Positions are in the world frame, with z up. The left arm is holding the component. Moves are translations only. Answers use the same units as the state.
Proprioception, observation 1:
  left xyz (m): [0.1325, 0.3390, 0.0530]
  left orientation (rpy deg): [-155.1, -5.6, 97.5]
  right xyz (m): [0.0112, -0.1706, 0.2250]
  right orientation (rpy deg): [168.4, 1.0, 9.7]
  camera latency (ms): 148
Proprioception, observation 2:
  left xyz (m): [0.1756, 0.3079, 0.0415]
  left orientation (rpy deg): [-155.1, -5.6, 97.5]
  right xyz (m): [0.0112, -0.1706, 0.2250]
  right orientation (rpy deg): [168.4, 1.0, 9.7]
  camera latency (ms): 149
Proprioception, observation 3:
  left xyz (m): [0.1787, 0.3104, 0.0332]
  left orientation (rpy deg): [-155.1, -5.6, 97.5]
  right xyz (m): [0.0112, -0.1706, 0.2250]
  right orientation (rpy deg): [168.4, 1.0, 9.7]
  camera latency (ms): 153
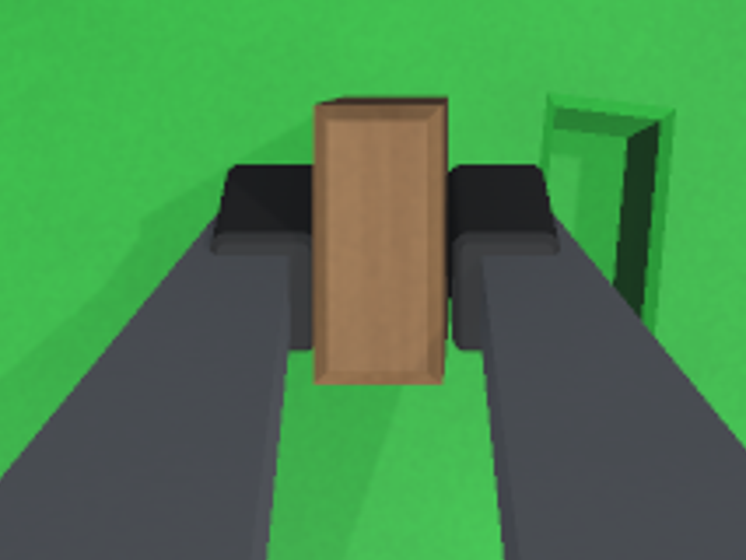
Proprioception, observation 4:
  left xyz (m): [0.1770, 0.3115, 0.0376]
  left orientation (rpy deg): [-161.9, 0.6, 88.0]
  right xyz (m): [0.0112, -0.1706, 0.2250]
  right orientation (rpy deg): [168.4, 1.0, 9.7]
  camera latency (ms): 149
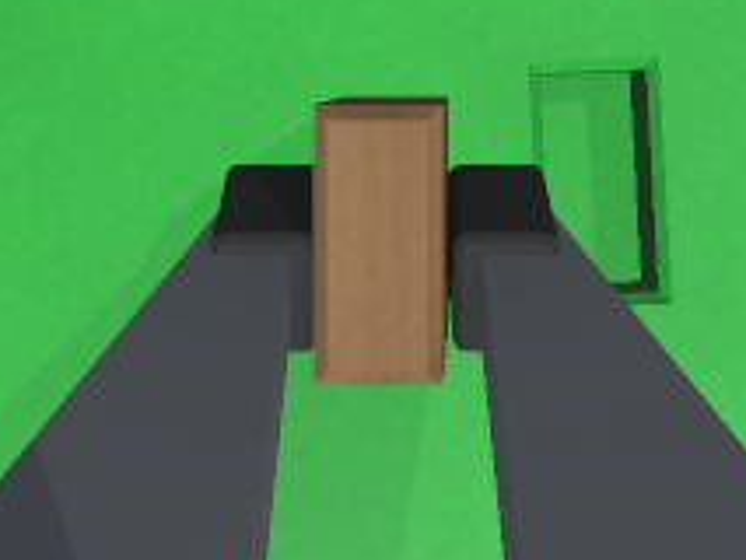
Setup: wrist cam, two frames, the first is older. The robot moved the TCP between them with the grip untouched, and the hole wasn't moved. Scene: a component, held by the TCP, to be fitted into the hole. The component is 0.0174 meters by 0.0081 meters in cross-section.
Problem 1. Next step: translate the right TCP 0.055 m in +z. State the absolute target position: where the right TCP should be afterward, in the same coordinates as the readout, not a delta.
[0.0112, -0.1706, 0.2800]
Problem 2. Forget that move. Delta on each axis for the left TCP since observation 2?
[0.0014, 0.0036, -0.0039]
